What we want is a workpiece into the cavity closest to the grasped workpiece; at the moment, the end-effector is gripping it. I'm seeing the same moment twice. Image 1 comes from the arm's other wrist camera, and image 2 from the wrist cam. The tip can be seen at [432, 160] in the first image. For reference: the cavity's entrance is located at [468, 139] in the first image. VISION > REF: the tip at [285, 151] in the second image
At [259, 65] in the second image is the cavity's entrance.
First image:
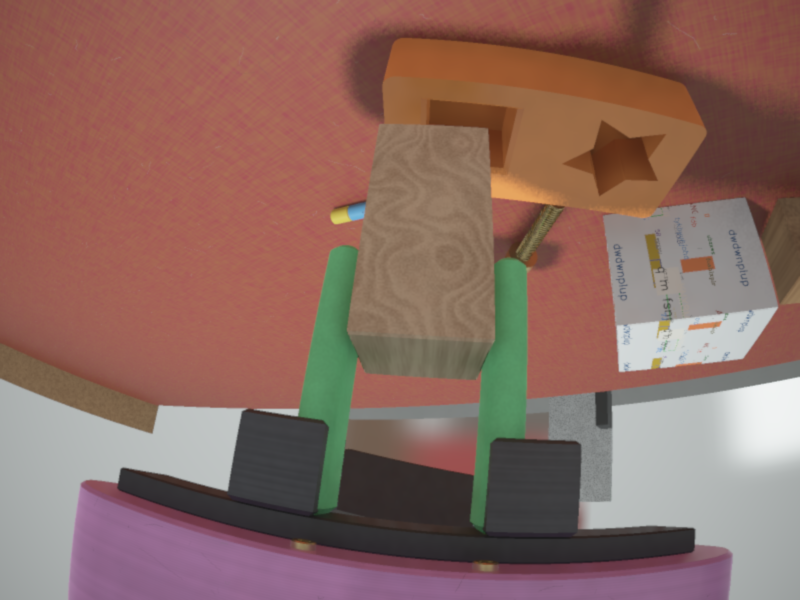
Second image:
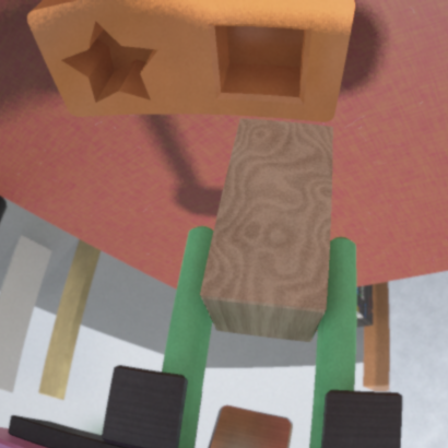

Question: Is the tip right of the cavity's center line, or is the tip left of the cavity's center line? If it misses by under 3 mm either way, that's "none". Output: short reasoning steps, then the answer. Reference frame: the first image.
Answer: Tip at [432, 160], cavity at [468, 139]
Gap along the axis ≈ 30.3 mm
Pushed straight in, it lands at [438, 101]
Its miss has a component of 31.7 px left
Scale that way ≈ 2.67 px/mm
Offset = 31.7 / 2.67 = 11.9 mm
So: left
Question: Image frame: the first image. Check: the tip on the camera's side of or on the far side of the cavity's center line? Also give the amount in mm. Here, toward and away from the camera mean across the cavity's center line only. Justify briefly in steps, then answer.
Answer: The first image: tip at [432, 160], cavity at [468, 139]
The second image: tip at [285, 151], cavity at [259, 65]
Let g be the gap along the axis, d the offset away from the first image's camera, and s the offset to the right in the first image
s ≈ -11.8 mm
In the first image it looks 7.3 mm out along the axis: 0.68 g + 0.73 d + 0.04 s = 7.3
In the second image it looks 29.8 mm out along the axis: 0.56 g - 0.82 d + 0.14 s = 29.8
Solving: g = 30.4 mm, d = -17.6 mm
So: 17.6 mm to the camera's side
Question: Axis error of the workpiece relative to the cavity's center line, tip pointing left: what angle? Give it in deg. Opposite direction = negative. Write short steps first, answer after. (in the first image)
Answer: Tip at [432, 160]
50 mm back along its center line: [424, 304]
If it were straight, that would be at [418, 303]
The difference has a component of 6.1 px right
At about 3.91 px/mm, that's 6.1 / 3.91 = 1.6 mm
Its rear end leans asin(1.6 / 50) = 2° that way, so its tip points left
So: 2
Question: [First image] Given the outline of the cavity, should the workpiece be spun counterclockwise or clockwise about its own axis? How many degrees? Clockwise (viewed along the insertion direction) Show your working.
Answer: Across its tip, its midline runs from [385, 159] to [480, 163]
Matched to the cavity, that would run from [385, 158] to [480, 164]
So it's rolled about 1° counterclockwise
So: 1° clockwise
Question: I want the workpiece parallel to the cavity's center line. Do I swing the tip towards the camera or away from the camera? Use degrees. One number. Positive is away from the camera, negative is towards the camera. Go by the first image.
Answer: 0
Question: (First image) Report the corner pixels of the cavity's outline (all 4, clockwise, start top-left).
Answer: [426, 102], [517, 111], [503, 171], [424, 164]
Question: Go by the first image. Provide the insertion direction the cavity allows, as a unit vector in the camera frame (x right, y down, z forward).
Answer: [0.11, -0.90, 0.43]
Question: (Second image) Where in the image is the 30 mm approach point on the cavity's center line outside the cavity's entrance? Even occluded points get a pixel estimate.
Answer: [250, 113]
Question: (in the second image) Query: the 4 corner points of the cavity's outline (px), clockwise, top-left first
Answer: [213, 28], [306, 32], [299, 100], [220, 95]
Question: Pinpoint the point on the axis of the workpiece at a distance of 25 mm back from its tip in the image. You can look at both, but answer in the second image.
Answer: [278, 206]
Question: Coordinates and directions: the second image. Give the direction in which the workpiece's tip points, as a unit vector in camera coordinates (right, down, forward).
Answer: [0.14, -0.90, 0.41]
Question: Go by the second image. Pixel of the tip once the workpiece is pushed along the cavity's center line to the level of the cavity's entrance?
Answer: [288, 100]
